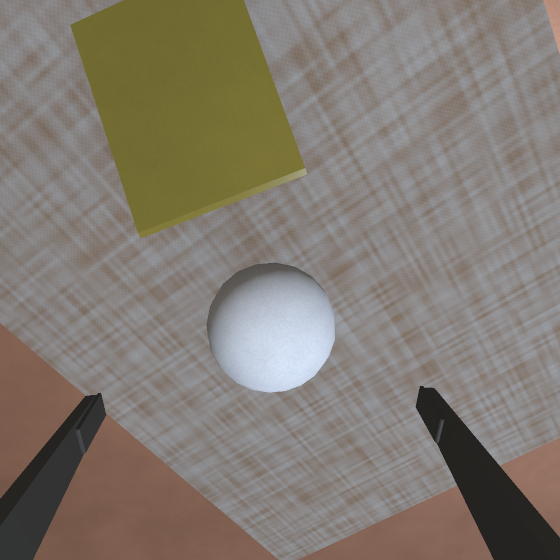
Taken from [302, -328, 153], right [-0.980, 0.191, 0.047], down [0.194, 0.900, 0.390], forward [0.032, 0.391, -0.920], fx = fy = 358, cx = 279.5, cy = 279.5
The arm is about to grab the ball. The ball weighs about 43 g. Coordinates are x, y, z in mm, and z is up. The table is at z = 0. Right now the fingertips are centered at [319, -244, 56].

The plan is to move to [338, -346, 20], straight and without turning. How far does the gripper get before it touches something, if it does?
All the way

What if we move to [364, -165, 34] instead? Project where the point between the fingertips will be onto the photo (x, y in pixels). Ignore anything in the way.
[208, 510]
